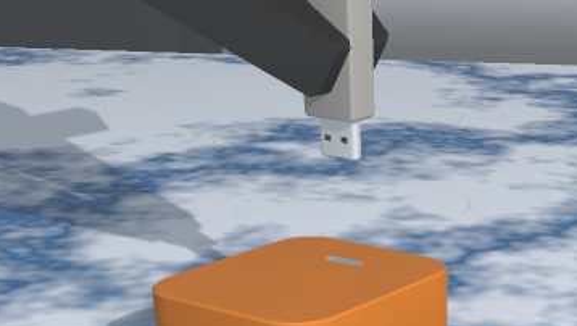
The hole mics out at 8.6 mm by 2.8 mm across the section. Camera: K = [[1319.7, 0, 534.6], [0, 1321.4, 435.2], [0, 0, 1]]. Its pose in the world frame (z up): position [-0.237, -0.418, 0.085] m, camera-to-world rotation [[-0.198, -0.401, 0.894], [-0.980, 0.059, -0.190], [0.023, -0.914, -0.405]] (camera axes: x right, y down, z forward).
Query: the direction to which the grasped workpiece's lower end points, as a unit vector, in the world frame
[0.00, 0.00, -1.00]

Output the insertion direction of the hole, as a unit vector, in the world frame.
[0.00, 0.00, -1.00]

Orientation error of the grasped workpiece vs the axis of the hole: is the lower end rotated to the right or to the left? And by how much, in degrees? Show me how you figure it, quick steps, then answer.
Lower end at (341, 156)
20 mm back along its center line: (336, 39)
If it were straight, that would be at (336, 39)
The difference has a component of 0.0 px to the left
At about 5.9 px/mm, that's 0.0 / 5.9 = 0.0 mm
Its back end leans asin(0.0 / 20) = 0° that way
Final answer: 0°

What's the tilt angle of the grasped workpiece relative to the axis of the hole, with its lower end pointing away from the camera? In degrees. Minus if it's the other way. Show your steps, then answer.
If it were straight, the grasped workpiece would be seen about 78° from end-on
It's seen about 78° from end-on
Its back end leans 78 - 78 = 0°
Final answer: 0

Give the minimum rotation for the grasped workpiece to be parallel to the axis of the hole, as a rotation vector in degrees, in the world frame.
[0, 0, 0]
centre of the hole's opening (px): (344, 260)
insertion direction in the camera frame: [-0.02, 0.91, 0.40]
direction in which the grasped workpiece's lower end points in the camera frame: [-0.02, 0.91, 0.40]
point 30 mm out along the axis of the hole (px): (338, 94)

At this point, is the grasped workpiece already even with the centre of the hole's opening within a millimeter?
no
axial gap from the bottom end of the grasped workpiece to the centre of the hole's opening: 19.1 mm
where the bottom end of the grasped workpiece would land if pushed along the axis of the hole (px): (344, 260)
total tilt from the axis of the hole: 0°
